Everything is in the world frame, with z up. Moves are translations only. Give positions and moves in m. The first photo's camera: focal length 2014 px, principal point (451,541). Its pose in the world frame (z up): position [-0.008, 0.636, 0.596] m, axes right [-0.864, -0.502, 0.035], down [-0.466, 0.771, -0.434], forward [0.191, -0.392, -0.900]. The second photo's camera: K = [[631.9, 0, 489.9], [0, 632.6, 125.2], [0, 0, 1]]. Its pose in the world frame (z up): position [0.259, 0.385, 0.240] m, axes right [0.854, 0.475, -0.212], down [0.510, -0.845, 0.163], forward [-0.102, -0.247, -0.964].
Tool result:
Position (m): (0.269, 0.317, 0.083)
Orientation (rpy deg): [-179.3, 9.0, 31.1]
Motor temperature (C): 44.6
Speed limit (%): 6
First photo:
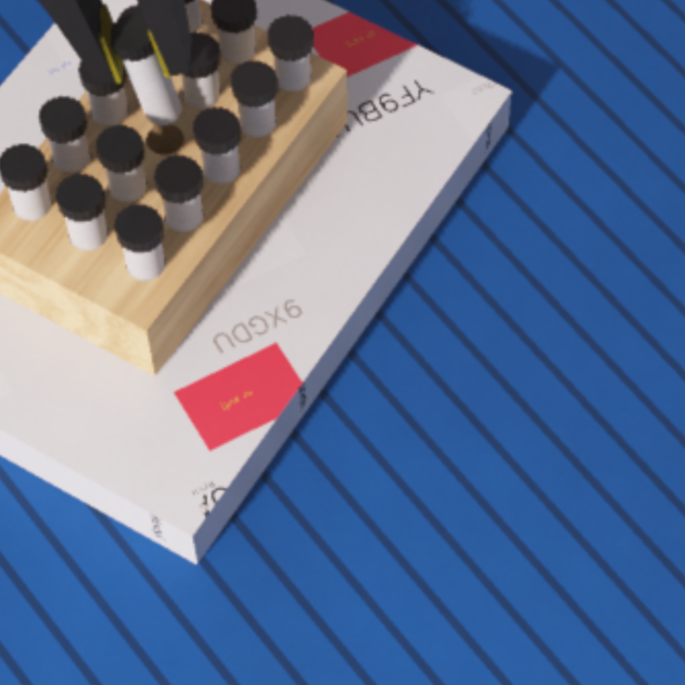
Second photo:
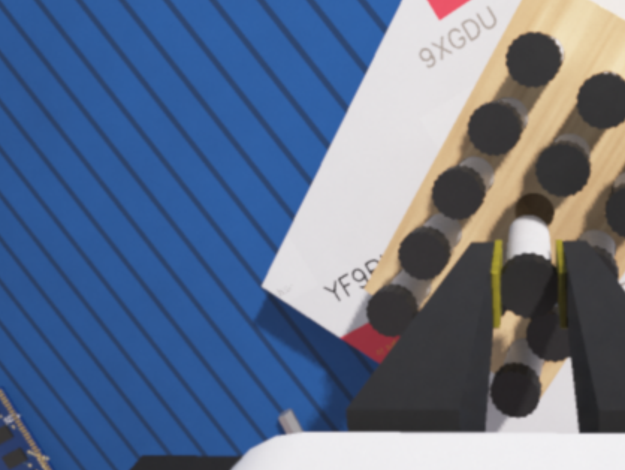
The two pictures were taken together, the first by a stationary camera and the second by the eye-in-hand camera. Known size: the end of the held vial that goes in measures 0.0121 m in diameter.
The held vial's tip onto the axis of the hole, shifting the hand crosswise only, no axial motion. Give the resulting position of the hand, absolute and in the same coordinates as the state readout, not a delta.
(0.267, 0.320, 0.083)
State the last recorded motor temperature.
44.6 C
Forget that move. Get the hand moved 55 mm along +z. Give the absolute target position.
(0.269, 0.317, 0.138)
